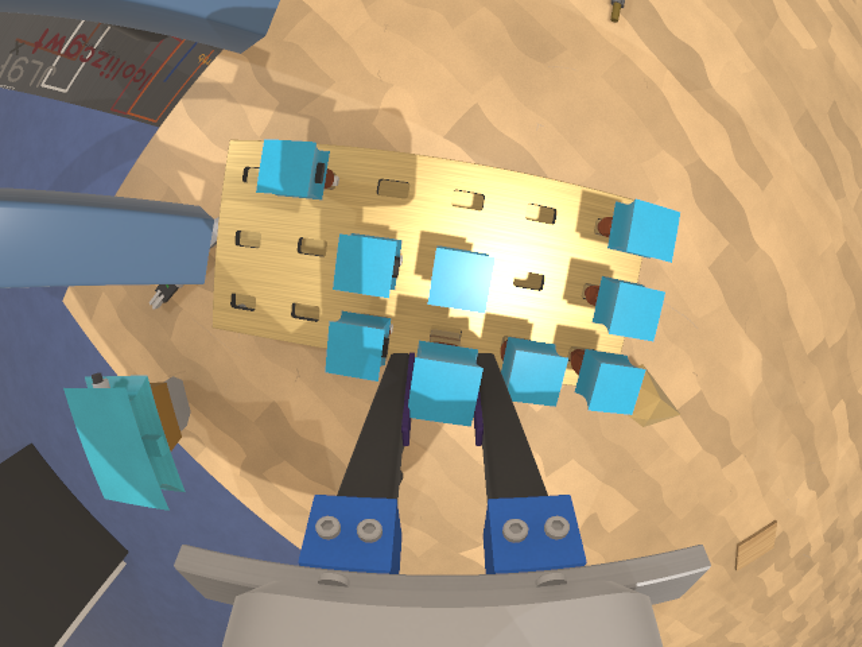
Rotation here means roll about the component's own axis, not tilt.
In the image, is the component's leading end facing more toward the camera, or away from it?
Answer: away
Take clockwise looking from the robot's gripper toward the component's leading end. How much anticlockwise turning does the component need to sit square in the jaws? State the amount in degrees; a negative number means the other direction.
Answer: 9
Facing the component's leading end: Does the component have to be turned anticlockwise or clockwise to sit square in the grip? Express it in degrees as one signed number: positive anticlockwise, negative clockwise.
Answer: -9
